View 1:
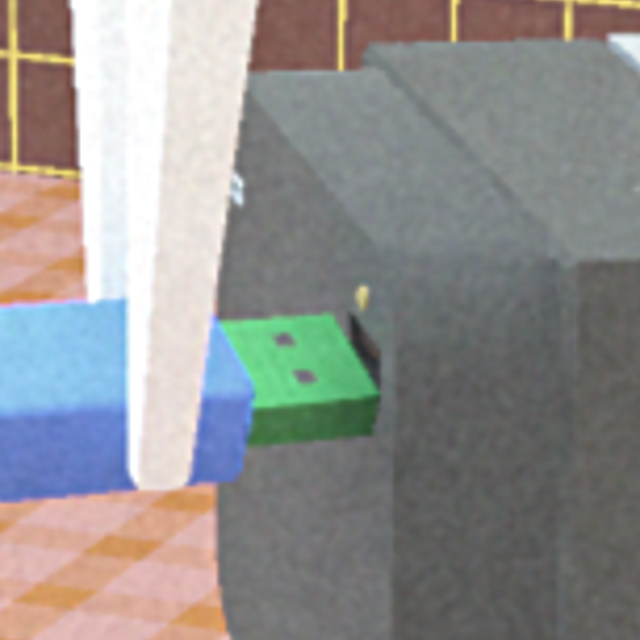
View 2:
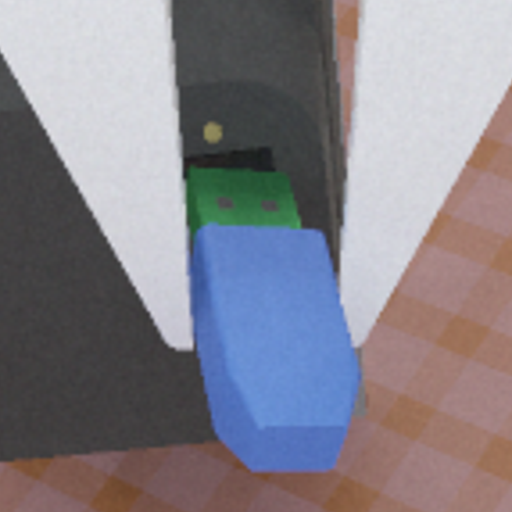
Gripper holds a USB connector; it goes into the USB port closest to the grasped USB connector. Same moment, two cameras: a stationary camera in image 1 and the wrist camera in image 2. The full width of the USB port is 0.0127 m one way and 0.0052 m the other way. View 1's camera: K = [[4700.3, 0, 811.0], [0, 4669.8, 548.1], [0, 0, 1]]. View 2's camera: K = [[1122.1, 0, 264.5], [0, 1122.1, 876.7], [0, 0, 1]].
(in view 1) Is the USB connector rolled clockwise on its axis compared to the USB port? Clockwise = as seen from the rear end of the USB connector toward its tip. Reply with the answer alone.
yes
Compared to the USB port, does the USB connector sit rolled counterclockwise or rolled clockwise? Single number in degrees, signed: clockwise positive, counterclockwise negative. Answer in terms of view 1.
20
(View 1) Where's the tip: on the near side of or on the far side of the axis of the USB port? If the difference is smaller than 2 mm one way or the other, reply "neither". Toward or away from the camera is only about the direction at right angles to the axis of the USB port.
neither
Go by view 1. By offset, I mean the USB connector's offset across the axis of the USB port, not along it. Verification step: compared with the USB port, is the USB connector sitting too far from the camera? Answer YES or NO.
NO
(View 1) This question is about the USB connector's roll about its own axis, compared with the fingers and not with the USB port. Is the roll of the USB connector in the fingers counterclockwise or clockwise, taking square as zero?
clockwise
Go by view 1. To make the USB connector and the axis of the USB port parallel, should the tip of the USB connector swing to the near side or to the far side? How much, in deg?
near side, 10 degrees
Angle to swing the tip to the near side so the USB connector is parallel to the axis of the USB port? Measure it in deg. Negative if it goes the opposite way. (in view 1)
10
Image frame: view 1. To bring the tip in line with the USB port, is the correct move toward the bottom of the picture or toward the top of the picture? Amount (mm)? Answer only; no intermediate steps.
up, 1 mm
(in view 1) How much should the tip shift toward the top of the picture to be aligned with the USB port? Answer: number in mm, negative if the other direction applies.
1
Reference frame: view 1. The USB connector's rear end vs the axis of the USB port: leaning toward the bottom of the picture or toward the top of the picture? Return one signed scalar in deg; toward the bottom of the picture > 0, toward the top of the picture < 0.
2
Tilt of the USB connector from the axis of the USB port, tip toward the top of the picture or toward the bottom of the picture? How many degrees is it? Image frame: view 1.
up, 2 degrees
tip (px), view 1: (353, 374)
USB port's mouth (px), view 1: (364, 358)
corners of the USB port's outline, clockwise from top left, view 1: (349, 309), (380, 349), (379, 408), (348, 367)
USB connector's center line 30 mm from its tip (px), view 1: (12, 403)
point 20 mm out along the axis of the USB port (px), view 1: (129, 368)
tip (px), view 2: (235, 186)
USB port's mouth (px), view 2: (221, 172)
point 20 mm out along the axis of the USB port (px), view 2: (219, 310)
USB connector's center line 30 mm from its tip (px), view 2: (282, 386)
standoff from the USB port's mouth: 1 mm
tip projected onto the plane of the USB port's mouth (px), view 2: (235, 177)
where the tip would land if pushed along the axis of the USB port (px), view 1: (368, 373)
